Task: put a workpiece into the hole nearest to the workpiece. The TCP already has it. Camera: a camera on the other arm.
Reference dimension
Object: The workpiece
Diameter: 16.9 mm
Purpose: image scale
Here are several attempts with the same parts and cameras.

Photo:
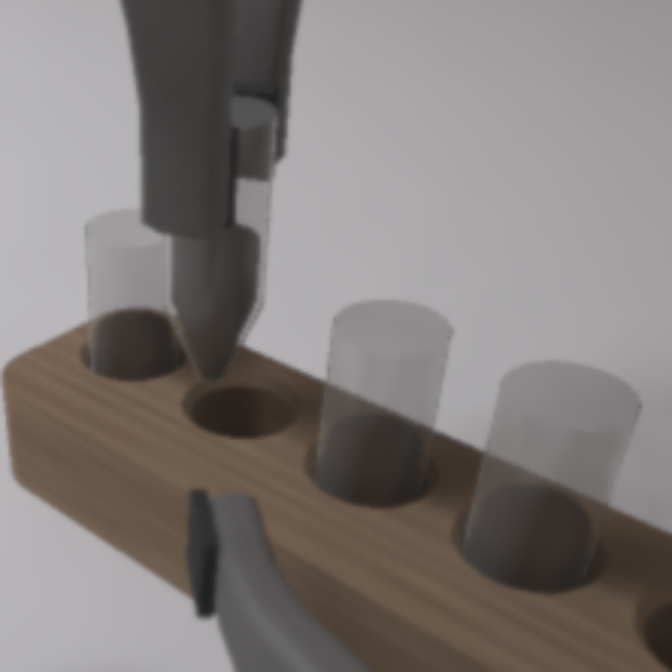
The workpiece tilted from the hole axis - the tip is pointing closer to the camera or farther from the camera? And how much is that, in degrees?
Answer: 0°
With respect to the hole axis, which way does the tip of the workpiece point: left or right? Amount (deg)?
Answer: 0°

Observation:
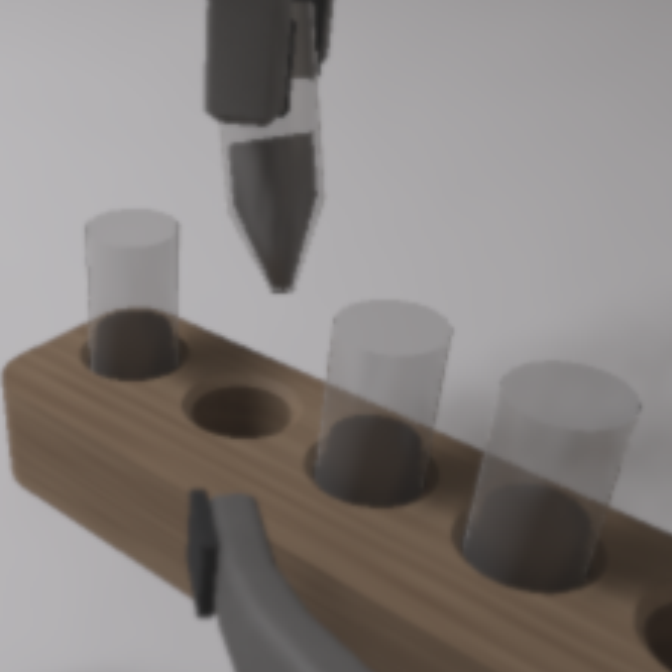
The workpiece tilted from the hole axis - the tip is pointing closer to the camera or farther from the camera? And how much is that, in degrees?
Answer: Closer, 17°
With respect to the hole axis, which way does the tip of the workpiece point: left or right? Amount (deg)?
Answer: Right, 8°

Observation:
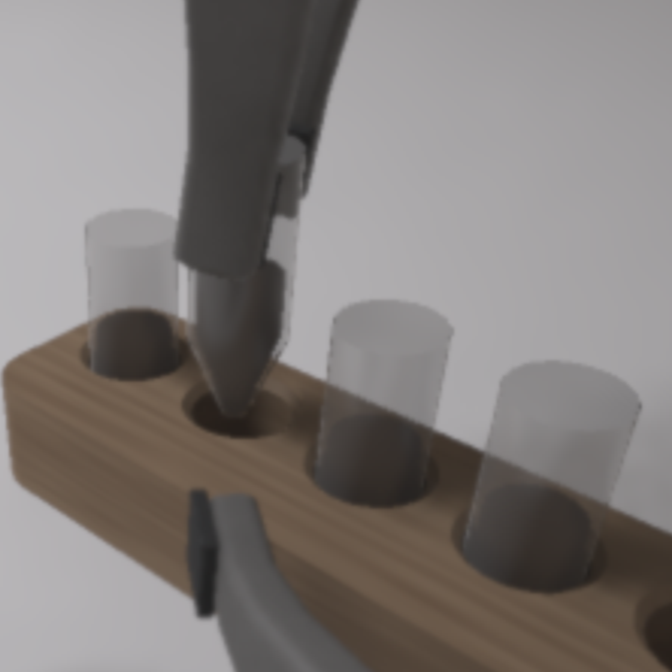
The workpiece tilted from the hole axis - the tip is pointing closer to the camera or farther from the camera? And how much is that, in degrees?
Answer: 0°
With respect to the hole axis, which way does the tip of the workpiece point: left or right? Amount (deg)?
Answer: 0°

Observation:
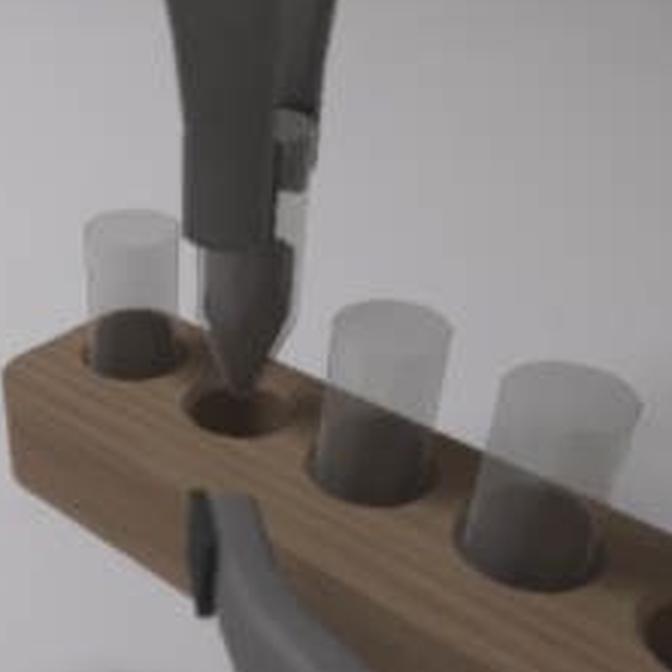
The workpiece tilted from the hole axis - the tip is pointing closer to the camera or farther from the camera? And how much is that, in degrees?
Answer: 0°
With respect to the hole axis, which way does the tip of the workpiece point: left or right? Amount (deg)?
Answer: 0°

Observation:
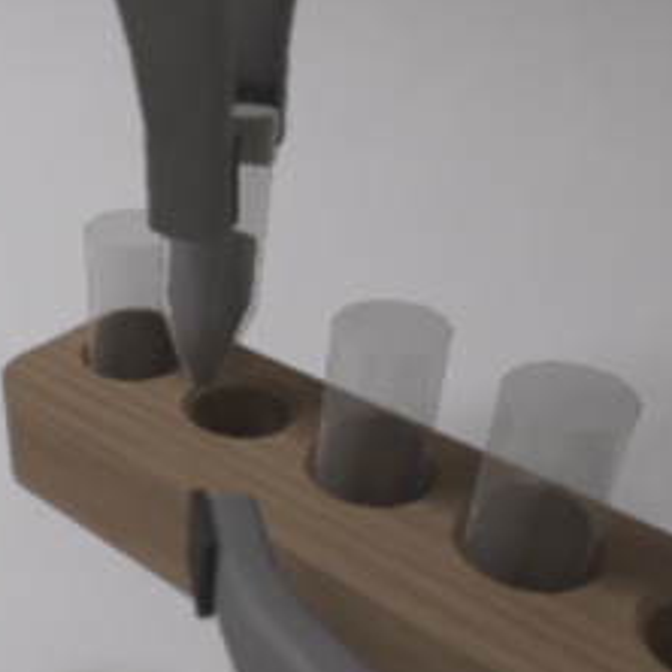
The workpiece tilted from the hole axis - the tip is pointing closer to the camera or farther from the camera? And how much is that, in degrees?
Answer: Closer, 11°
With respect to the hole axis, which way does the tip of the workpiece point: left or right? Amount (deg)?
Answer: Left, 3°

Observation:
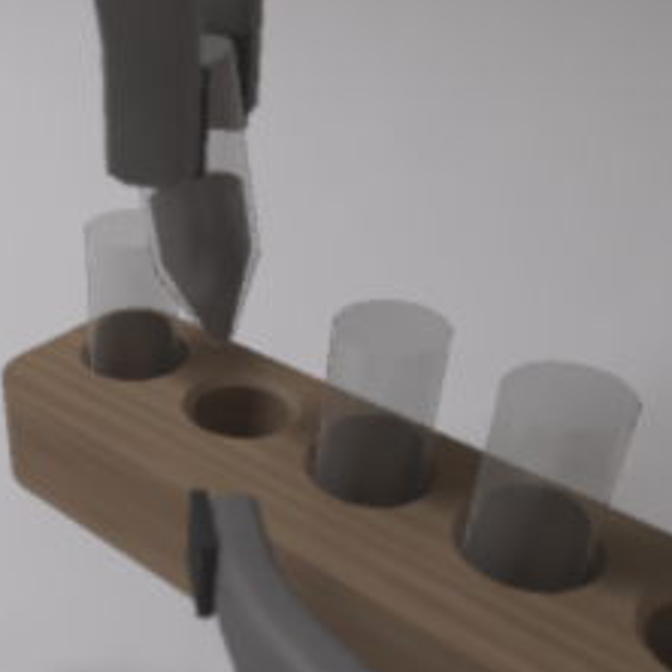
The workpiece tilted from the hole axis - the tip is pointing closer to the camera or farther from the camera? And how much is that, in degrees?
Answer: Farther, 2°
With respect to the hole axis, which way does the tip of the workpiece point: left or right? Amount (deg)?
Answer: Right, 10°
